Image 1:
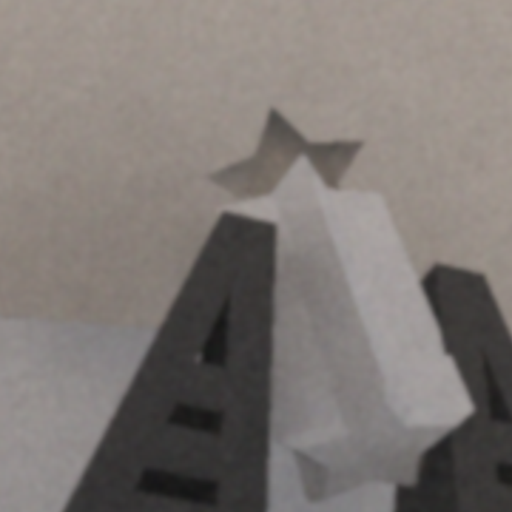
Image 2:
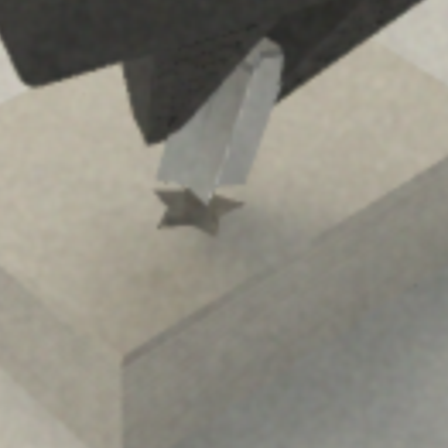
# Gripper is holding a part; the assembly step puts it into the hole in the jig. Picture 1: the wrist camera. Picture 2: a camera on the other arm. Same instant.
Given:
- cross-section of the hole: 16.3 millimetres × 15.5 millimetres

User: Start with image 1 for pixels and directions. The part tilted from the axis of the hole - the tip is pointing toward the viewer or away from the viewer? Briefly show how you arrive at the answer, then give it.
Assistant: Tip at x=296, y=216
20 mm back along its center line: x=348, y=374
If it were straight, that would be at x=319, y=344
The difference has a component of 38.5 px away from the viewer
At about 9.82 px/mm, that's 38.5 / 9.82 = 3.9 mm
Its tail end leans asin(3.9 / 20) = 11° that way, so its tip points toward the viewer
Final answer: toward

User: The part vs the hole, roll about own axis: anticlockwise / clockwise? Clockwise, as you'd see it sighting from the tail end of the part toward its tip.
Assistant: clockwise

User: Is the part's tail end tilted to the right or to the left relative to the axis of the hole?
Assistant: right

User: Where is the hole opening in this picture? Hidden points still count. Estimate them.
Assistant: x=290, y=181

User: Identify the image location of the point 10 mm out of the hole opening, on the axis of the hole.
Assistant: x=299, y=234

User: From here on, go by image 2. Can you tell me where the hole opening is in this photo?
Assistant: x=195, y=206

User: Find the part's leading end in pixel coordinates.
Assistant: x=196, y=174

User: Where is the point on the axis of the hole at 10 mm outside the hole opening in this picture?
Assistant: x=197, y=159

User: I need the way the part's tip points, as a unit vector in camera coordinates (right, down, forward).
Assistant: [-0.23, 0.67, 0.71]

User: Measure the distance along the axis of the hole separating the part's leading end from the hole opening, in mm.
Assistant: 6.8 mm

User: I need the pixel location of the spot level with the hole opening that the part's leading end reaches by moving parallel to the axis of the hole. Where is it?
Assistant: x=195, y=206

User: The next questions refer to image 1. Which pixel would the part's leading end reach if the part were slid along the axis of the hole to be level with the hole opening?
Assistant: x=289, y=181

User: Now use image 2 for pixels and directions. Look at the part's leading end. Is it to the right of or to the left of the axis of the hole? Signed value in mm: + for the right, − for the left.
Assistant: 0.0
